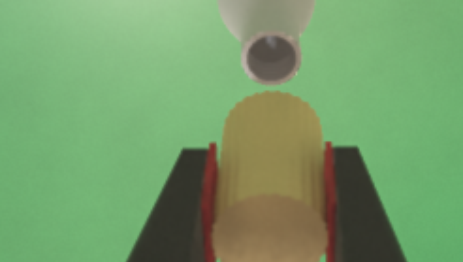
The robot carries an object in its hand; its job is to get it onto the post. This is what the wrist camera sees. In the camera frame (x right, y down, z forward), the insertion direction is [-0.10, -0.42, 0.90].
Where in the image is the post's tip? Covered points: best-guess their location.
(271,58)
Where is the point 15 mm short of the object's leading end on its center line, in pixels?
(271,185)
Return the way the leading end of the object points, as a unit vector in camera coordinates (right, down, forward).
[-0.05, -0.51, 0.86]
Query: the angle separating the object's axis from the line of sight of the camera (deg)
35°
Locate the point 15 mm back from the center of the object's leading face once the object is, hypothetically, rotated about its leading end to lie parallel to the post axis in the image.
(276,177)
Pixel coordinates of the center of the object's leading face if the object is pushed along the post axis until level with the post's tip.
(270,99)
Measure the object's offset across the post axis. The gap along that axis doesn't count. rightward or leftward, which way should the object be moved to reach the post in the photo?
rightward
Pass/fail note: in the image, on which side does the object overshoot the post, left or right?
Left
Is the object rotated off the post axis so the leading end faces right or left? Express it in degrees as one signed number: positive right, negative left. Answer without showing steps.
3
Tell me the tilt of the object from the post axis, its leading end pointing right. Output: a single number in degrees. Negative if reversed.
3
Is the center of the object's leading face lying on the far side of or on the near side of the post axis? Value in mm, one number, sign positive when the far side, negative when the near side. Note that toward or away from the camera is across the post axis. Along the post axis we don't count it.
8.5
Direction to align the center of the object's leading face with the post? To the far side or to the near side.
near side
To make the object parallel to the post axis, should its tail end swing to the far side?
no
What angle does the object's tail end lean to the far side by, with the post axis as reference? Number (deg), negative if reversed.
6
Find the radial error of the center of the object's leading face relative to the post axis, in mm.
8.5 mm
